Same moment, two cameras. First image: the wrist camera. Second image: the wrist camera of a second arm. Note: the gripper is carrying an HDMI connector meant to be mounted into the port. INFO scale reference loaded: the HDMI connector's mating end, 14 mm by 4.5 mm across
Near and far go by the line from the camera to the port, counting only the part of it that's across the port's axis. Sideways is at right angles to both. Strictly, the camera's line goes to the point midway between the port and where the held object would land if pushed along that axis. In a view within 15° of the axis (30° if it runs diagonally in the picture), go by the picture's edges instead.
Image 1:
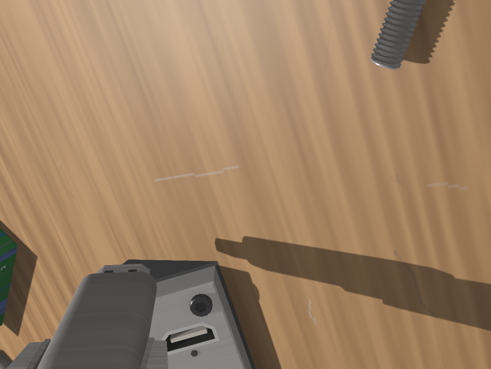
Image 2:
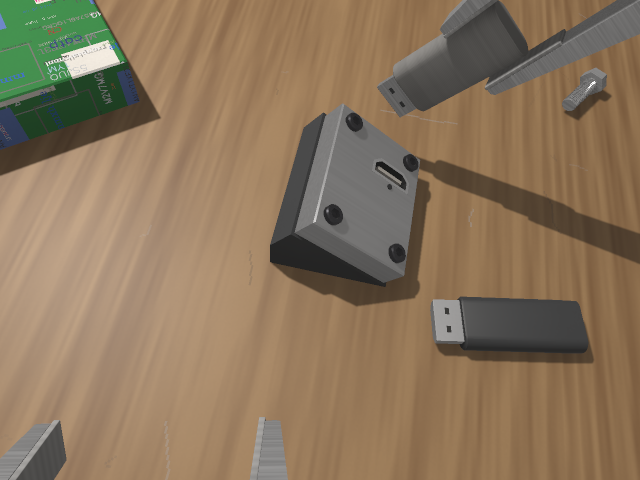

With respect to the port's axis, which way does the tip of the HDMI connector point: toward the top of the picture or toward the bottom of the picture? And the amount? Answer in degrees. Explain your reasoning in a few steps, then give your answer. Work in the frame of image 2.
Tip at (390, 99)
30 mm back along its center line: (460, 58)
If it were straight, that would be at (455, 53)
The difference has a component of 6.1 px toward the bottom of the picture
At about 3.17 px/mm, that's 6.1 / 3.17 = 1.9 mm
Its tail end leans asin(1.9 / 30) = 4° that way, so its tip points toward the top of the picture
Final answer: up, 4°
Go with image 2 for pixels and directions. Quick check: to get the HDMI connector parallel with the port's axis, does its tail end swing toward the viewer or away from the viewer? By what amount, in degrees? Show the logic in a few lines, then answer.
Tip at (390, 99)
30 mm back along its center line: (460, 58)
If it were straight, that would be at (455, 53)
The difference has a component of 1.6 px away from the viewer
At about 1.54 px/mm, that's 1.6 / 1.54 = 1.0 mm
Its tail end leans asin(1.0 / 30) = 2° that way, so its tip points toward the viewer
Final answer: toward, 2°
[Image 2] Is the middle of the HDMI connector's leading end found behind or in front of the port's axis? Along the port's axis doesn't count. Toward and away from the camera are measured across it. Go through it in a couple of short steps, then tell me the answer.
Image 2: tip at (390, 99), port at (391, 174)
Image 1: tip at (123, 271), port at (188, 337)
Let g be the gap along the axis, d the offset away from image 2's camera, and s the offset downward in image 2
s ≈ -22.6 mm
In image 2 it looks 12.1 mm out along the axis: 0.78 g + 0.62 d + 0.05 s = 12.1
In image 1 it looks -14.6 mm out along the axis: 0.57 g - 0.81 d + 0.12 s = -14.6
Solving: g = 3.4 mm, d = 17.1 mm
Final answer: behind
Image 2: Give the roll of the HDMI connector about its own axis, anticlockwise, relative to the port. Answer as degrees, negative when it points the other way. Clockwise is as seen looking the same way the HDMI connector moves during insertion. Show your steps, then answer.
Across its tip, its midline runs from (378, 84) to (401, 114)
Matched to the port, that would run from (376, 87) to (402, 110)
So it's rolled about 17° clockwise
Final answer: -17
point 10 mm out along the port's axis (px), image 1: (185, 359)
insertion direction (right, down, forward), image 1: [-0.02, -0.28, 0.96]
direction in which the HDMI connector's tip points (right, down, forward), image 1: [-0.09, -0.27, 0.96]
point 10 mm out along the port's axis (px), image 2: (412, 163)
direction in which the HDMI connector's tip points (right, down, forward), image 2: [-0.65, 0.25, 0.72]
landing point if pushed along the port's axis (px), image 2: (383, 103)
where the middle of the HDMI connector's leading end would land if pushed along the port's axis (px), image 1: (126, 266)
